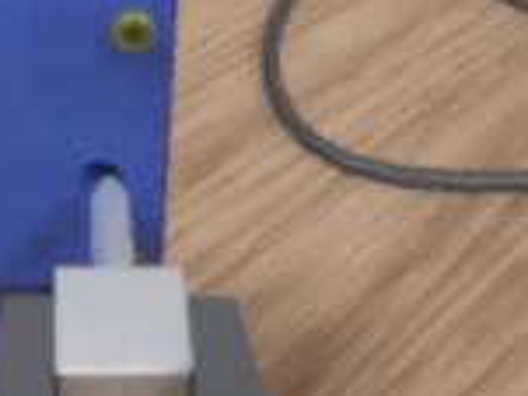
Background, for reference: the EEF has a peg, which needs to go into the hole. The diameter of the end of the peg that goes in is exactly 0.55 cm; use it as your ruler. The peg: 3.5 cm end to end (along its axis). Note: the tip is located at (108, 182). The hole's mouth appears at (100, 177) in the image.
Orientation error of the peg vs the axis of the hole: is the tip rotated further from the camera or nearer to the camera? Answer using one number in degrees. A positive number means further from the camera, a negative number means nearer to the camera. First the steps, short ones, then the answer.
If it were straight, the peg would be seen about 43° from end-on
It's seen about 49° from end-on
Its tail end leans 49 - 43 = 6° further from the camera, so its tip points nearer to the camera
So: -6

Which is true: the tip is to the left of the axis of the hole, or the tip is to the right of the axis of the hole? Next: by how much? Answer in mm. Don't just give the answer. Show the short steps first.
Tip at (108, 182), hole at (100, 177)
Gap along the axis ≈ 1.7 mm
Pushed straight in, it lands at (108, 174)
Its miss has a component of 8.5 px to the right
Scale that way ≈ 6.59 px/mm
Offset = 8.5 / 6.59 = 1.3 mm
So: right, 1.3 mm

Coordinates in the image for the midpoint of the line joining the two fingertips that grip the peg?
(117, 333)
